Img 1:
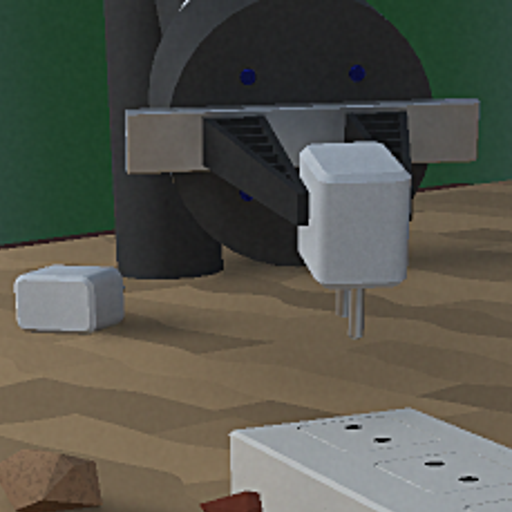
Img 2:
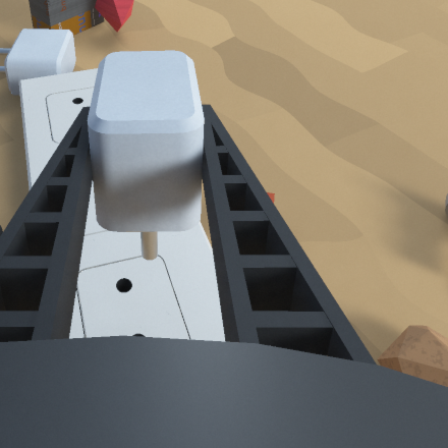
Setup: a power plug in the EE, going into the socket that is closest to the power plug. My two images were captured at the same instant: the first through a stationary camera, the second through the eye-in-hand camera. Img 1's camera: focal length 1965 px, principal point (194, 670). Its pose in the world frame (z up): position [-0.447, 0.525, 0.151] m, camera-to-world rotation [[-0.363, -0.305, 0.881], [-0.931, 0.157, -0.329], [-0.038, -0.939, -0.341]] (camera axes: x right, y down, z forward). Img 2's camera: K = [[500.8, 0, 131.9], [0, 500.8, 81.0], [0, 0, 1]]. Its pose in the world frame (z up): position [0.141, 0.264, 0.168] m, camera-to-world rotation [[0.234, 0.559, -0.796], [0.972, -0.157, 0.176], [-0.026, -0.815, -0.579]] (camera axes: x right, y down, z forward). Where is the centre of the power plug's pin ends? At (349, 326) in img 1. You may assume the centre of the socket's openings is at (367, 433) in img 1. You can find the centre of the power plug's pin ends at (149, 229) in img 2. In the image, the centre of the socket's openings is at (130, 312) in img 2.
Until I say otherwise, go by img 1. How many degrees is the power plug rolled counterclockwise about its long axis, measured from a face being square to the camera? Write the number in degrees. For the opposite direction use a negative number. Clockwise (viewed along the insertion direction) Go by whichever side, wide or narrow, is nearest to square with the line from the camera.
11

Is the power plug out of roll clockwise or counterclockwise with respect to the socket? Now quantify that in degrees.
15 deg clockwise

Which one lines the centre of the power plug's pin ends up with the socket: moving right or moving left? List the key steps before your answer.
Bottom at (349, 326), socket at (367, 433)
Gap along the axis ≈ 32.6 mm
Pushed straight in, it lands at (350, 439)
Its miss has a component of 16.8 px left
Scale that way ≈ 3.48 px/mm
Offset = 16.8 / 3.48 = 4.8 mm
Final answer: Right

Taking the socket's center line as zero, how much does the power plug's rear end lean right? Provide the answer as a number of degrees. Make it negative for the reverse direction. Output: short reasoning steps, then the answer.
Bottom at (349, 326)
30 mm back along its center line: (352, 220)
If it were straight, that would be at (348, 217)
The difference has a component of 4.4 px right
At about 3.65 px/mm, that's 4.4 / 3.65 = 1.2 mm
Its rear end leans asin(1.2 / 30) = 2° that way, so its bottom points left
Final answer: 2

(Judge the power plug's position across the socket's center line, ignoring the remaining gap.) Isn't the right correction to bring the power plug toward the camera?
No

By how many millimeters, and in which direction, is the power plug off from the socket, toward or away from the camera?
6.9 mm toward the camera

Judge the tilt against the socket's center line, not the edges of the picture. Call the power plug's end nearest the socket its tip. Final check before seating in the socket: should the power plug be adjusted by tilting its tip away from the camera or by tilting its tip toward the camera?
It should be adjusted by tilting its tip 8° toward the camera.

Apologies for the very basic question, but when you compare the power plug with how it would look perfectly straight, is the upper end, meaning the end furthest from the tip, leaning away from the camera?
No
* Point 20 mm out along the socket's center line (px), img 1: (367, 365)
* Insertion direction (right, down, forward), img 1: [0.04, 0.94, 0.34]
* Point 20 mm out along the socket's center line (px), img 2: (129, 274)
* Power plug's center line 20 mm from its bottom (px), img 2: (148, 172)
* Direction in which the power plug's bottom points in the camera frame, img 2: [0.04, 0.89, 0.46]
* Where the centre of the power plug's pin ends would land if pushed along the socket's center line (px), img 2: (150, 294)

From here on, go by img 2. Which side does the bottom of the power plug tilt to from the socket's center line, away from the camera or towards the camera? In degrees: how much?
8 deg towards

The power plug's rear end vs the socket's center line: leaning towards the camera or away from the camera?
Away
